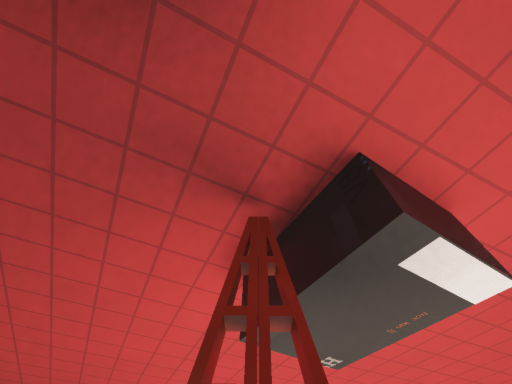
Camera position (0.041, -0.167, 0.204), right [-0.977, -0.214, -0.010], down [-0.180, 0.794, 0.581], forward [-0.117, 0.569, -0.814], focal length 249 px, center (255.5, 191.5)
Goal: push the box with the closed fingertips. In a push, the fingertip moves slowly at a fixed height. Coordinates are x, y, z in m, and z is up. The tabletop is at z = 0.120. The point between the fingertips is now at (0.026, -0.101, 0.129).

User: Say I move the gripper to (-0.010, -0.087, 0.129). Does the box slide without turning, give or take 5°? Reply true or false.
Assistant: true
